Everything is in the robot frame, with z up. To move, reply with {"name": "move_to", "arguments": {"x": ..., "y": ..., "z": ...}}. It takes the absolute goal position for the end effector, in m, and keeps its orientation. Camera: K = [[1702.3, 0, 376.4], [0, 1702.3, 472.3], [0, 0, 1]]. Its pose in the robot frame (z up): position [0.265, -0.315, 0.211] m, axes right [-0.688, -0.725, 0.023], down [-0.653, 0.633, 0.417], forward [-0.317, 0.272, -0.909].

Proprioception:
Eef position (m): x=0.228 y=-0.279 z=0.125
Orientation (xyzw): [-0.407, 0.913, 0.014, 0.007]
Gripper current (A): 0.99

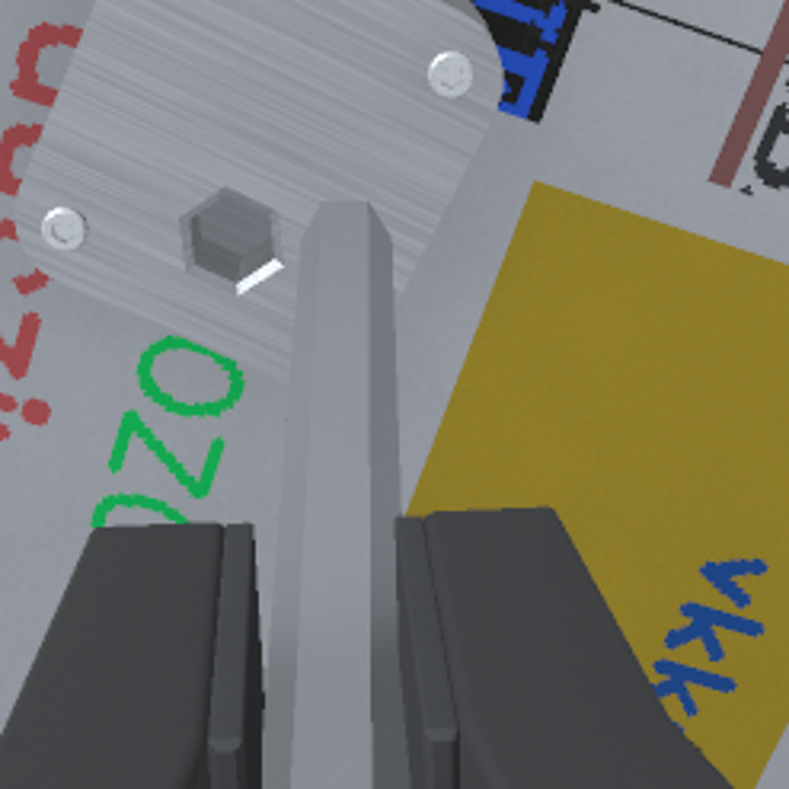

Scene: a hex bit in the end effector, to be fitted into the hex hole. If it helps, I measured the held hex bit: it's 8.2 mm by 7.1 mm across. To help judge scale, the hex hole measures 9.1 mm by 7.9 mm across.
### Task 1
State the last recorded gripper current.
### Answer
0.99 A
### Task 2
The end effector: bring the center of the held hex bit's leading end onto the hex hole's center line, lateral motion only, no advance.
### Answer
{"name": "move_to", "arguments": {"x": 0.233, "y": -0.268, "z": 0.125}}
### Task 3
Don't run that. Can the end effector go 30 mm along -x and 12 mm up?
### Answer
{"name": "move_to", "arguments": {"x": 0.198, "y": -0.279, "z": 0.137}}
